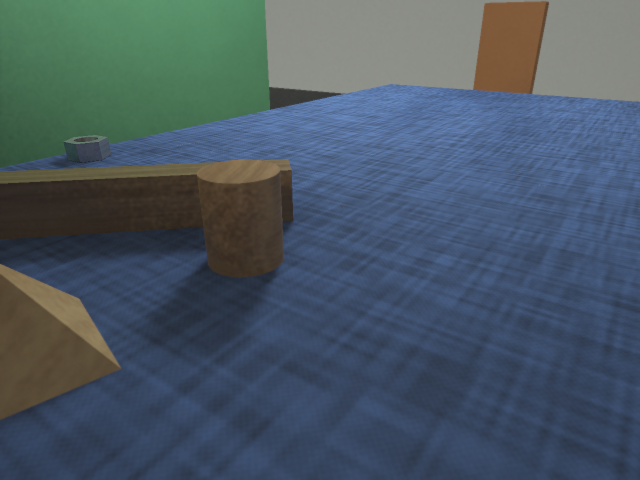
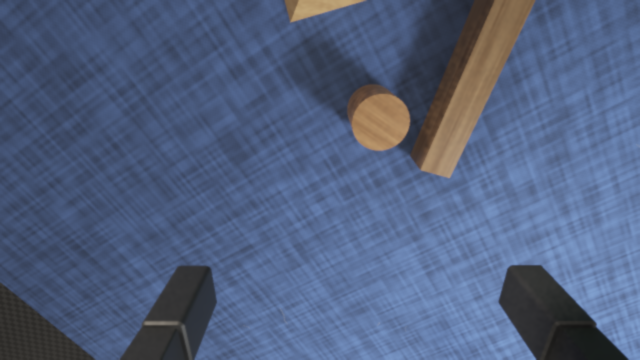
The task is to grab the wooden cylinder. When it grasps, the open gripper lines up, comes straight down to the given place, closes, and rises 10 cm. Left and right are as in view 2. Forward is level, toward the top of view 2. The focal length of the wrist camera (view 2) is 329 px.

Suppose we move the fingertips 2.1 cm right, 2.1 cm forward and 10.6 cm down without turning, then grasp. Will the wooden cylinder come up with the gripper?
Yes

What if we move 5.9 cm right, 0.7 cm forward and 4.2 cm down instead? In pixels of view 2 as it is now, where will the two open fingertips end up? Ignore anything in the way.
[390, 198] and [601, 197]

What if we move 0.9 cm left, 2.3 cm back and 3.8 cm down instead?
[227, 266] and [423, 265]

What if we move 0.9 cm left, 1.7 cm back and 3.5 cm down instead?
[225, 257] and [428, 256]
